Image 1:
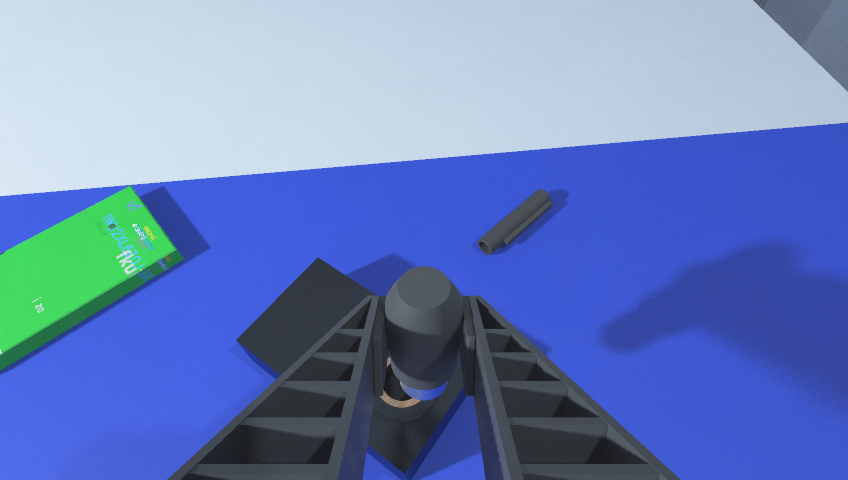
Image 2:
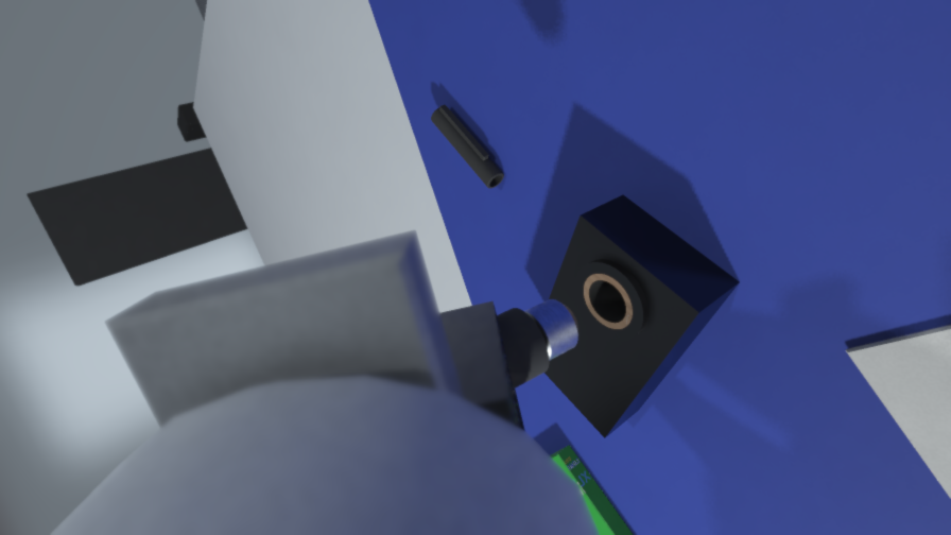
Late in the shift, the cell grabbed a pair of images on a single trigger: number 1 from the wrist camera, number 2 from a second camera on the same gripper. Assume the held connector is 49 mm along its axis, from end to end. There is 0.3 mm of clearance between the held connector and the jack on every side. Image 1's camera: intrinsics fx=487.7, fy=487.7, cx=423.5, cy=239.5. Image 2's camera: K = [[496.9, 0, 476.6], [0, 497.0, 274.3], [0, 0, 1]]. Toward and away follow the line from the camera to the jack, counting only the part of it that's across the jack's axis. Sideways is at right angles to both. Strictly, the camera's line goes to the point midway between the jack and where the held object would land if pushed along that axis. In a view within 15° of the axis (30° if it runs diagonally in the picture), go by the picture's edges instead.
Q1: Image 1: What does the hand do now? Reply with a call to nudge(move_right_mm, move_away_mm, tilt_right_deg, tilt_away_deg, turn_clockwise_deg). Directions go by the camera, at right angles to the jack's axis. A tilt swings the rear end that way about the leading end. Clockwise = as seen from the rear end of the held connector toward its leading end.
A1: nudge(-7.2, 10.7, -2, -6, 0)
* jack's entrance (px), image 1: (402, 379)
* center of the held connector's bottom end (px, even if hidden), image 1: (423, 380)
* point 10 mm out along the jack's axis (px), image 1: (401, 370)
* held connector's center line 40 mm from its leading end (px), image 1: (423, 308)
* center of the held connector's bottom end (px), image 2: (566, 320)
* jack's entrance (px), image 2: (607, 301)
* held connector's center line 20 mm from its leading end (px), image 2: (509, 349)
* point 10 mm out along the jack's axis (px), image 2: (587, 314)
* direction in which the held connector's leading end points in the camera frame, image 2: [0.85, -0.35, 0.40]
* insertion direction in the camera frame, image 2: [0.78, -0.39, 0.49]
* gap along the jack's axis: 27.6 mm
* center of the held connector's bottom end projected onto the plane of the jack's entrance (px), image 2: (626, 283)
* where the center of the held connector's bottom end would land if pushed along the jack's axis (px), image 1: (425, 406)
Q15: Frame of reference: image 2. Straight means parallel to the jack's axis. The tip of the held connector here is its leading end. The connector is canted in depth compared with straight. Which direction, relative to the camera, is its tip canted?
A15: Toward the camera
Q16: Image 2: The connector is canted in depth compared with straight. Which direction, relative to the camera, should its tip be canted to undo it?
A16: Away from the camera
